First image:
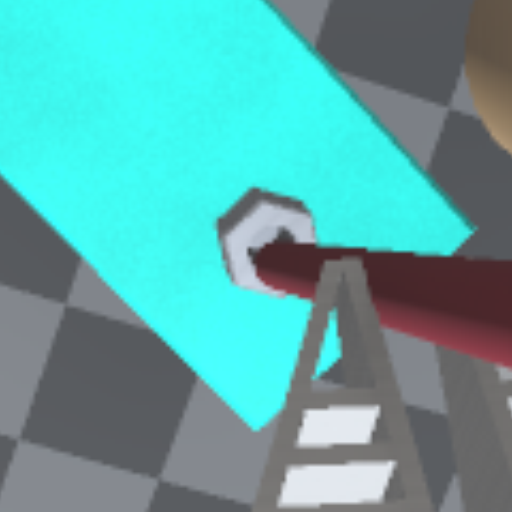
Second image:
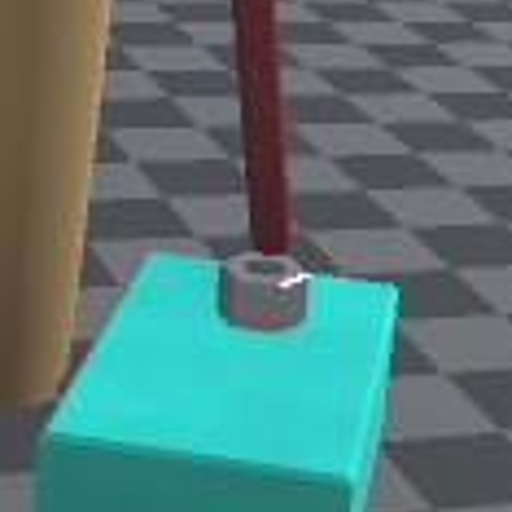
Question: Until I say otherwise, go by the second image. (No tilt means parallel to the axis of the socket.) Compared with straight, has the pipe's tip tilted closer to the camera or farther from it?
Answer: Farther from the camera.

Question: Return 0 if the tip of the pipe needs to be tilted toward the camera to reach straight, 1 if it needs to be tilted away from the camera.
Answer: 0

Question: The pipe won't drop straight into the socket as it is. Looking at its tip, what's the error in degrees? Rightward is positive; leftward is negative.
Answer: +9°

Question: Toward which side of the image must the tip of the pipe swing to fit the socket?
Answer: Left
